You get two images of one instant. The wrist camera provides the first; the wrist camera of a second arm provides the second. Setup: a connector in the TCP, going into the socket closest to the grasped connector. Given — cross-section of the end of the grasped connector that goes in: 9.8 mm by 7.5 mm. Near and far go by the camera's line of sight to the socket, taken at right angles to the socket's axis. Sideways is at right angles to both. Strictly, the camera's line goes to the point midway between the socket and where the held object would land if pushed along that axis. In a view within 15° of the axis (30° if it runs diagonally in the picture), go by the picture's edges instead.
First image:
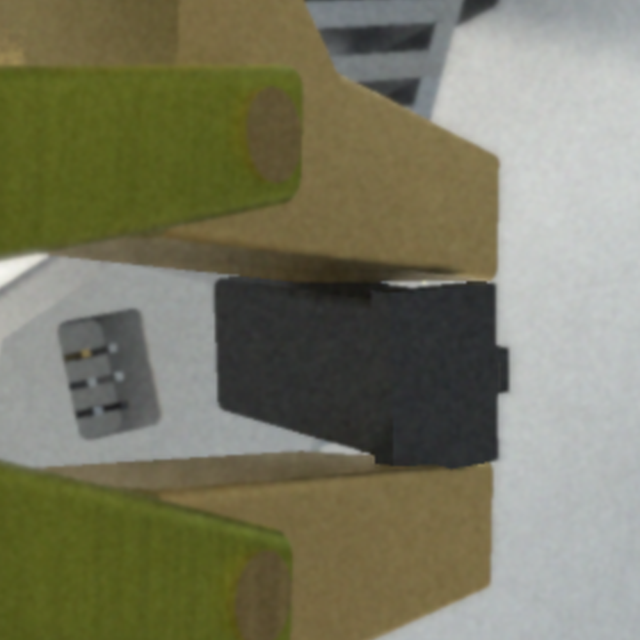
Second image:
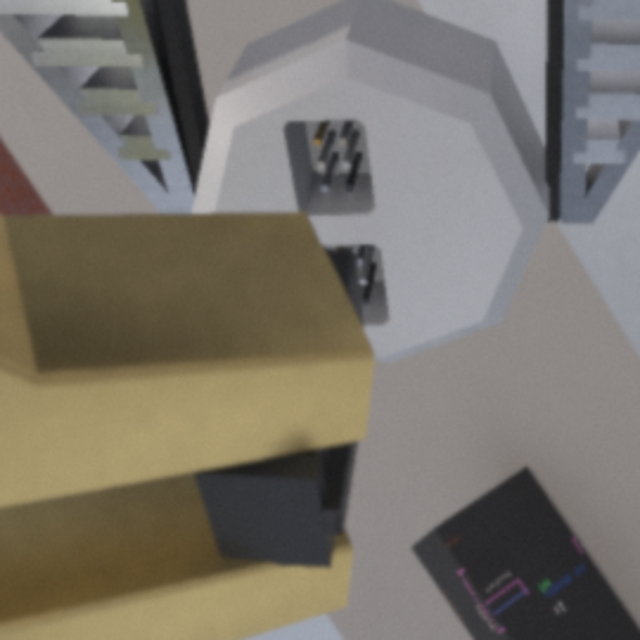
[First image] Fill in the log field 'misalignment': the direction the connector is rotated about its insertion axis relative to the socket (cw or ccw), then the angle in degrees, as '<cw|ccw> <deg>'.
cw 5
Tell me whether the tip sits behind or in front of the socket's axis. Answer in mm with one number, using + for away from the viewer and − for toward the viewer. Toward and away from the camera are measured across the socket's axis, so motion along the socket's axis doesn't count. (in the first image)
2.2
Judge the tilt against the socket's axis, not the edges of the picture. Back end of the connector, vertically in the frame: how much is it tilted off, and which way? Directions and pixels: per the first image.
12°, down
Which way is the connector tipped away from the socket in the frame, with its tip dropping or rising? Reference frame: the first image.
rising
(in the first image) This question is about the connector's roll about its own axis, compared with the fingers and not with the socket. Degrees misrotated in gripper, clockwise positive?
-7°
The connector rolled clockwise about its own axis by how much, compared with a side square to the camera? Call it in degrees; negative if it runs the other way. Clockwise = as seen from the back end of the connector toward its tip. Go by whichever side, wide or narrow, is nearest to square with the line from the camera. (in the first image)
-16
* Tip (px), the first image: (259, 340)
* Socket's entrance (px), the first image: (111, 373)
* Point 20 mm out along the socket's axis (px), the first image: (218, 350)
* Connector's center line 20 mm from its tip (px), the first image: (415, 373)
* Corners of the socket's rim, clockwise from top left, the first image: (55, 322), (141, 306), (166, 422), (80, 442)
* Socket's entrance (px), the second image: (330, 169)
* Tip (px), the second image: (316, 289)
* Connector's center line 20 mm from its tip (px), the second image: (274, 485)
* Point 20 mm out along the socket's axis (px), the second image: (294, 276)
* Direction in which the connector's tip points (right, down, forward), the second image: [0.02, -0.78, 0.62]
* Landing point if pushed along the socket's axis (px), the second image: (352, 167)
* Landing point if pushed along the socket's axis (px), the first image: (135, 367)
